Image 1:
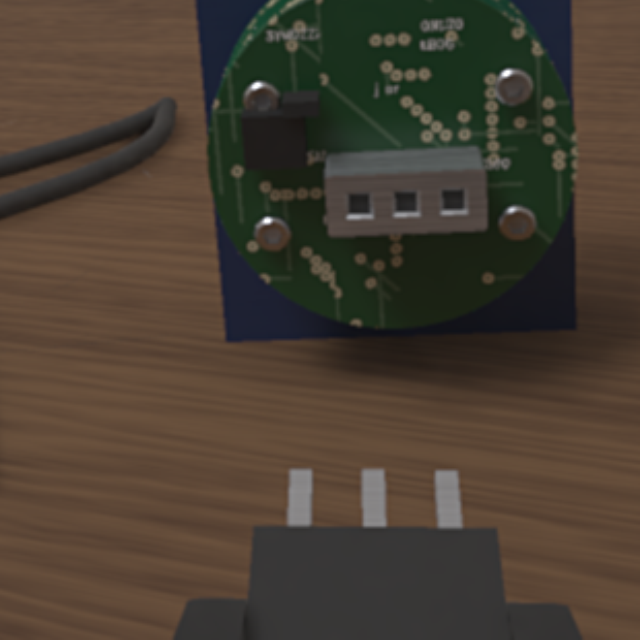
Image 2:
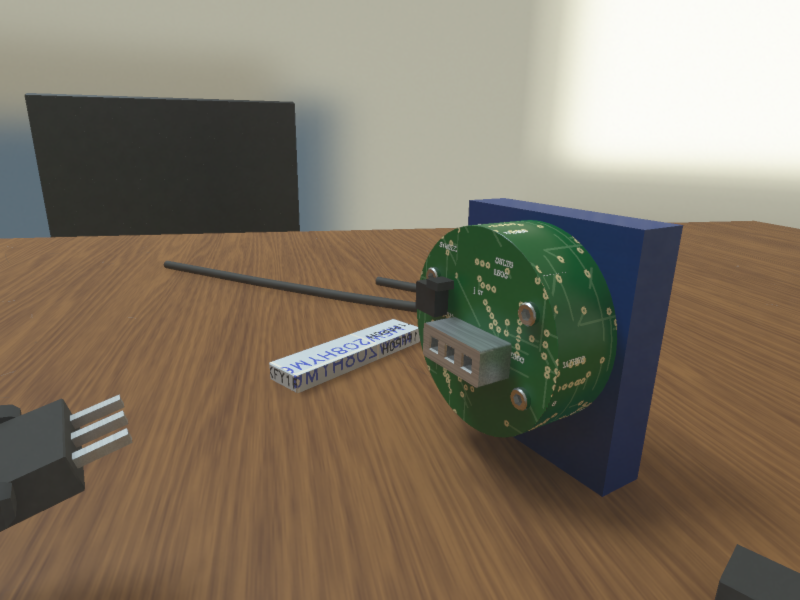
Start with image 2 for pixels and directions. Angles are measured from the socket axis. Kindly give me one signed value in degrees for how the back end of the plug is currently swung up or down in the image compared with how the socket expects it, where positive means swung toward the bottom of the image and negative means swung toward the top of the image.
+13°

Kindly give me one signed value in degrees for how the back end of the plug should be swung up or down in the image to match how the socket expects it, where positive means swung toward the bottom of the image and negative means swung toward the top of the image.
-13°

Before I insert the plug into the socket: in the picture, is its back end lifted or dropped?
Dropped

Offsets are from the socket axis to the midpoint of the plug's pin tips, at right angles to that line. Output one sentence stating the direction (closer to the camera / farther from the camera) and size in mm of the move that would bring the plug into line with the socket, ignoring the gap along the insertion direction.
Move it 5 mm closer to the camera.

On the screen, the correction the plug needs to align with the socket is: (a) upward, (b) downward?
(b) downward

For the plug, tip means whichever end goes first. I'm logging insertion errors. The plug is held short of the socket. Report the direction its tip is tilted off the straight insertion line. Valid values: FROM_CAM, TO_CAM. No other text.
TO_CAM

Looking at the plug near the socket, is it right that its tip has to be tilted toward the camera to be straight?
No

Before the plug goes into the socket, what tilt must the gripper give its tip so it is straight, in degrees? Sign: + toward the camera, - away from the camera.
-7°
